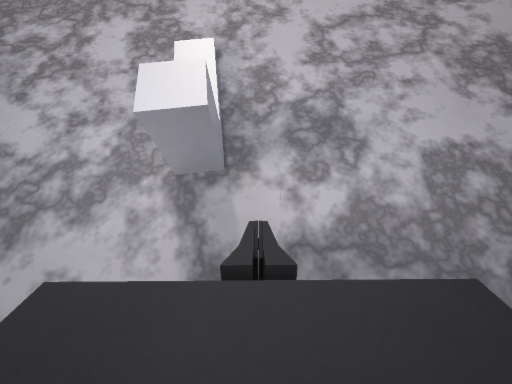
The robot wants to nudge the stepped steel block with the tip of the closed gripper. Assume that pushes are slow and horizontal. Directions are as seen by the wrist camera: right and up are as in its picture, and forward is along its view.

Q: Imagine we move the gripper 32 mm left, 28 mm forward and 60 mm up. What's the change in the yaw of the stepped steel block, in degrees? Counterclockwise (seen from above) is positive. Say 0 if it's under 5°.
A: 0

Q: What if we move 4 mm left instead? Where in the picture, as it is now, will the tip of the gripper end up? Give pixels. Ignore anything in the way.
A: (251, 230)

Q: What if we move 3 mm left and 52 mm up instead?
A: (253, 134)

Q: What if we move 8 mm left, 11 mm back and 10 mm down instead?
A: (243, 254)

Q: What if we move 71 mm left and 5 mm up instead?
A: (126, 222)
